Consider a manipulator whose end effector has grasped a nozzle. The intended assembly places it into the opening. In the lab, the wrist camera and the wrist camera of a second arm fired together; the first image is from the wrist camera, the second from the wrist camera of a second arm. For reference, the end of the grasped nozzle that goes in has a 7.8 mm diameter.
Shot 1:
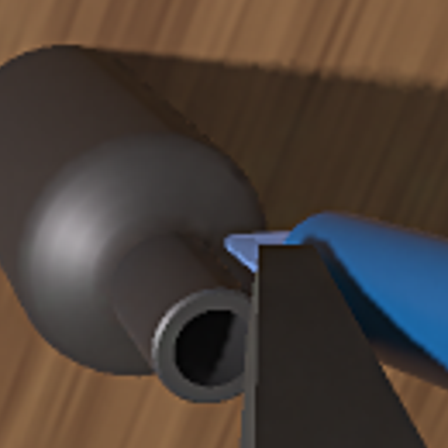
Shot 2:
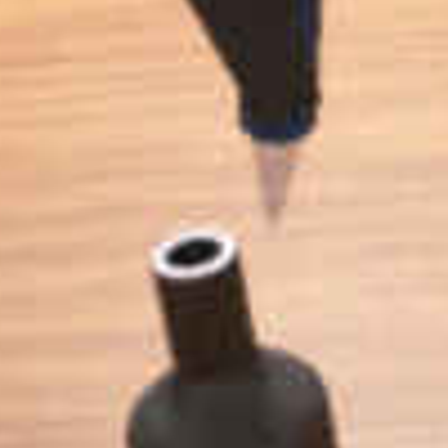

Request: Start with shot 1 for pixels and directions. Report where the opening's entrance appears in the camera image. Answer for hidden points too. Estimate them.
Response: (214, 348)
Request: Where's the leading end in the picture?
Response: (233, 243)
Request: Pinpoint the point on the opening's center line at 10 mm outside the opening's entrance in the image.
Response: (245, 388)
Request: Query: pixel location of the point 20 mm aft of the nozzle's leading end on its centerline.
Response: (343, 278)
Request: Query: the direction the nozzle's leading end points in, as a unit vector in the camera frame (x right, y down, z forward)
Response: [-0.26, -0.19, 0.95]
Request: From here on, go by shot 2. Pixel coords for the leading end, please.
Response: (273, 222)
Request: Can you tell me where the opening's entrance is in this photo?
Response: (193, 253)
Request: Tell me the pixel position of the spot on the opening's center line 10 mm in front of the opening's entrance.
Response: (181, 192)
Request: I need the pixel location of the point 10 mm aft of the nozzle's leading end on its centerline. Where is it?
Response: (275, 166)
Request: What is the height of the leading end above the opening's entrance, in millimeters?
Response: 2.0
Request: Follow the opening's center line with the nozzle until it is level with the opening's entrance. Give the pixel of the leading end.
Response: (275, 234)
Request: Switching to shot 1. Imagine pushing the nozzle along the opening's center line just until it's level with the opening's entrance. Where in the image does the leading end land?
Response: (227, 236)
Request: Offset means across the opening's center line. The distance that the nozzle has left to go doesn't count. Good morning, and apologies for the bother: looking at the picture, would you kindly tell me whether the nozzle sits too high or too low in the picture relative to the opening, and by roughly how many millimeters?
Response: Too high, by 11.5 mm
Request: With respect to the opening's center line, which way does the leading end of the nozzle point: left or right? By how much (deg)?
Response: 9 degrees left
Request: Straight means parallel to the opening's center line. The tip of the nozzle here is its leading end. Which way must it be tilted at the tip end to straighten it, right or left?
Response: right
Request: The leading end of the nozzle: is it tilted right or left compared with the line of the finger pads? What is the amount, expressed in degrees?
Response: 15 degrees left
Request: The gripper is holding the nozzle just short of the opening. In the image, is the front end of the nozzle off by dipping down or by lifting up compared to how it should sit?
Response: down
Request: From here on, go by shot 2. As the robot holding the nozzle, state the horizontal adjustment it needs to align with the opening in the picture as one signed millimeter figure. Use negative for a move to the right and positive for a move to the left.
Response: +11.5 mm
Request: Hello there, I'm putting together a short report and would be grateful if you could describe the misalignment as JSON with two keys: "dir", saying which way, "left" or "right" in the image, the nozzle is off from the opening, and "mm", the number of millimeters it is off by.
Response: {"dir": "right", "mm": 11.5}
